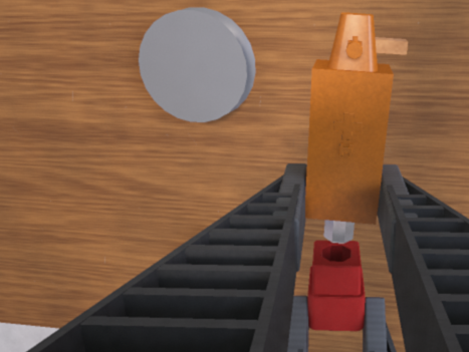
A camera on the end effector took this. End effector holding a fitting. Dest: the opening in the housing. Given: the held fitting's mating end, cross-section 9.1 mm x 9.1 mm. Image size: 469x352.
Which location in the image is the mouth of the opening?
[336, 252]
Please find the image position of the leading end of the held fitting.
[338, 235]
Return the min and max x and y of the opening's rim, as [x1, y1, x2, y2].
[321, 244, 351, 261]
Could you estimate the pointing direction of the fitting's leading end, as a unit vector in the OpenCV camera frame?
[-0.06, 0.94, 0.34]
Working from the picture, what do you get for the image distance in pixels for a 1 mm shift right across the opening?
3.0
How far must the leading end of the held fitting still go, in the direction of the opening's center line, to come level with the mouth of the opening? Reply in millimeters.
9.0 mm
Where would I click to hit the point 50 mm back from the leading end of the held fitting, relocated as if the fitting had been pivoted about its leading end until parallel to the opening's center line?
[340, 79]
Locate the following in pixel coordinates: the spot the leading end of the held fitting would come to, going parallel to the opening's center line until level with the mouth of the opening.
[338, 259]
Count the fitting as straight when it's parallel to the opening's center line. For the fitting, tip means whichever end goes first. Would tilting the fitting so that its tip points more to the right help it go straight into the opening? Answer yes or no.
yes
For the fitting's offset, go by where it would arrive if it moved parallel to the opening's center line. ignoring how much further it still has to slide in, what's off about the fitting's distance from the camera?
it's too close
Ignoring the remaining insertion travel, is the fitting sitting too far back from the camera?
No.
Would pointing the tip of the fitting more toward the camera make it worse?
No
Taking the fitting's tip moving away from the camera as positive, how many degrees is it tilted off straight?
2°
